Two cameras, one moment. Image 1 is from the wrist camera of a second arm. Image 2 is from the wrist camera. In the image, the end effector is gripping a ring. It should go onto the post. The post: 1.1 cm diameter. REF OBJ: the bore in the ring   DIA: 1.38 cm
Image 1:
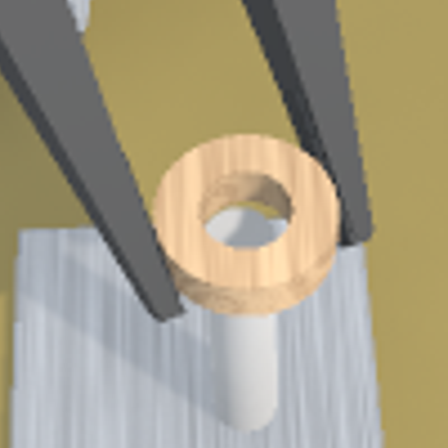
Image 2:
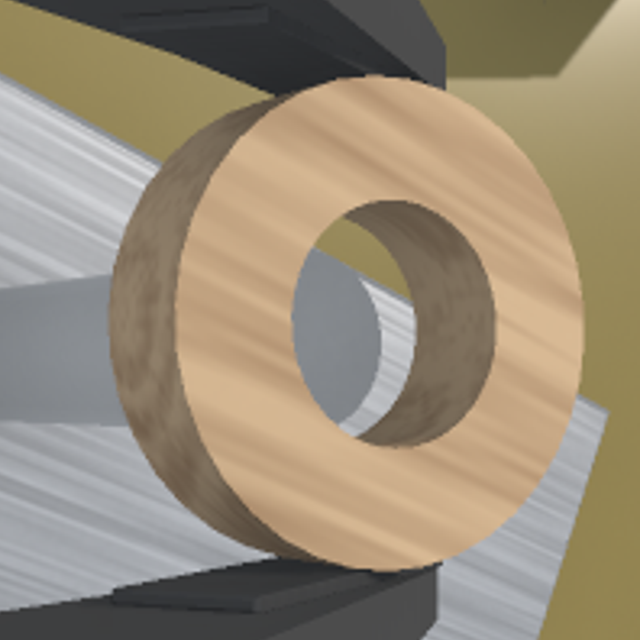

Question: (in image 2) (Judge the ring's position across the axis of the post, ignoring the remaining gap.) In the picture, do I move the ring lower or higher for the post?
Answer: Move it lower in the picture.

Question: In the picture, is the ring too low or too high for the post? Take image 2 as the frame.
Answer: It's too high in the picture.

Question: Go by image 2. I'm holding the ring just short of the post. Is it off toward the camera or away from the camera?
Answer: It's off away from the camera.

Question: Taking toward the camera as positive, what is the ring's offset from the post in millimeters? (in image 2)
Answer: -1 mm

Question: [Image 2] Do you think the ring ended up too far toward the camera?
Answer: No
